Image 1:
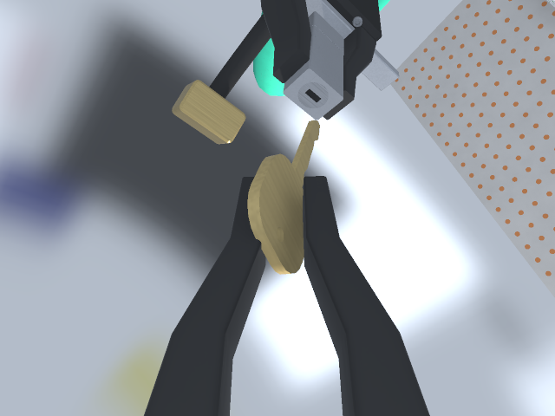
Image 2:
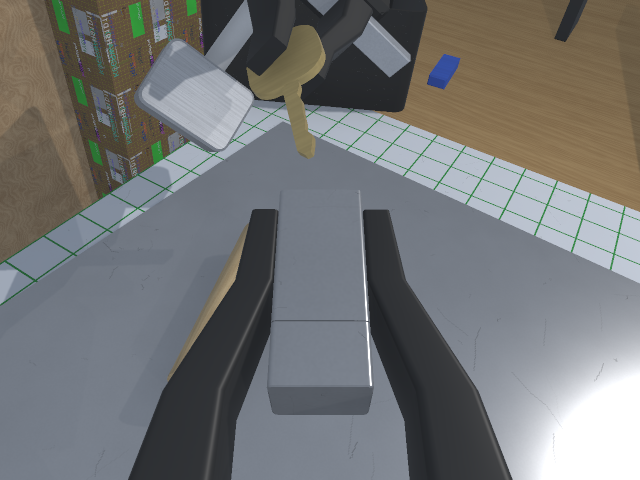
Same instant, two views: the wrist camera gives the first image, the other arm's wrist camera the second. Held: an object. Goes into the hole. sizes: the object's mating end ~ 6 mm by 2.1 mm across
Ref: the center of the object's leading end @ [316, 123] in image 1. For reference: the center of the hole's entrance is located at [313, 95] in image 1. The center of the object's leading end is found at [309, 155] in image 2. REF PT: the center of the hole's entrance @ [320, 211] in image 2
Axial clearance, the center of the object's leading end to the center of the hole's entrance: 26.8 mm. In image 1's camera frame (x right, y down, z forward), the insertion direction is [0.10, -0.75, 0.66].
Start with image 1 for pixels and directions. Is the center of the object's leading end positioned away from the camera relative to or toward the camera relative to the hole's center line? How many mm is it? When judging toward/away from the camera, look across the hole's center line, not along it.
7.1 mm toward
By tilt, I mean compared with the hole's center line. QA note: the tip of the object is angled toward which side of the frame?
Right
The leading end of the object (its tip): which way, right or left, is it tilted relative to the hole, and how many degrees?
Right, 9°
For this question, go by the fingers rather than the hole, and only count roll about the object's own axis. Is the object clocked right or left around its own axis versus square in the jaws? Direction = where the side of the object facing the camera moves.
left
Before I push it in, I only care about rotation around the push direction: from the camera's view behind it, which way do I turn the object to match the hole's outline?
Counterclockwise
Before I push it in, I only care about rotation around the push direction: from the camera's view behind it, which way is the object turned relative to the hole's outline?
Clockwise
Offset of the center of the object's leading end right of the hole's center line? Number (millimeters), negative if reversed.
1.9
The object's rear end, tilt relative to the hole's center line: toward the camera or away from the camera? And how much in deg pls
7° toward
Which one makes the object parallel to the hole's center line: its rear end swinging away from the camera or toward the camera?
away
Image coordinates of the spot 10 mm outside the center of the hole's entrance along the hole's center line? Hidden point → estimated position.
[311, 111]
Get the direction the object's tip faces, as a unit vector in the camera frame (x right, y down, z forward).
[0.25, -0.64, 0.73]
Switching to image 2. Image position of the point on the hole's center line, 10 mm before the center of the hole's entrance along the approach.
[320, 181]
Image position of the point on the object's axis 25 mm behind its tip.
[295, 101]
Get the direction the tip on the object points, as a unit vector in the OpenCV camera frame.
[0.19, 0.78, -0.59]
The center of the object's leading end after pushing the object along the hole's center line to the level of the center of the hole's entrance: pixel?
[308, 227]
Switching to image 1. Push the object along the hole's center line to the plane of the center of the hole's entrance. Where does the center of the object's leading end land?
[319, 80]
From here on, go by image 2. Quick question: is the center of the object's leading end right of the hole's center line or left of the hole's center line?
left
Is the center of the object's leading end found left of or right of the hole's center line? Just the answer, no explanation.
left
